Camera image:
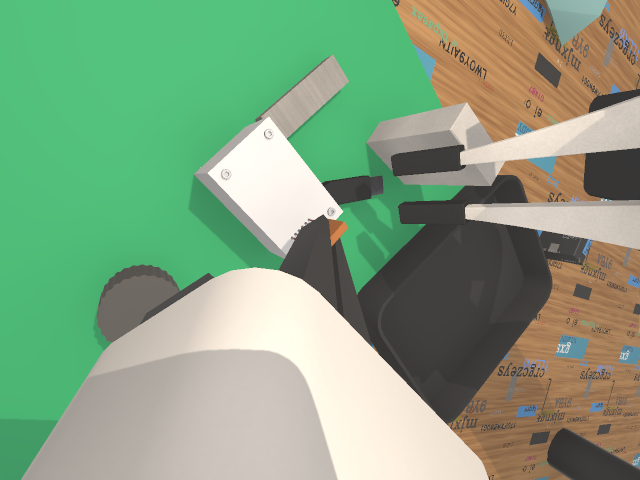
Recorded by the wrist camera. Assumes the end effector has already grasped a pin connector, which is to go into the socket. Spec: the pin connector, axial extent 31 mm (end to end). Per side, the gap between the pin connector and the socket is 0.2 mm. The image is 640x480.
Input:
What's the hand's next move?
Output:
It's lined up and straight, so push it straight in.
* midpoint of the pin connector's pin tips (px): (302, 229)
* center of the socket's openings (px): (300, 228)
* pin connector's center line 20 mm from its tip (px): (322, 234)
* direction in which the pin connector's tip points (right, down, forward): [-0.48, -0.15, 0.86]
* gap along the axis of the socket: 2 mm
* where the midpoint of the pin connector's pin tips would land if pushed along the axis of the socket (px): (300, 229)
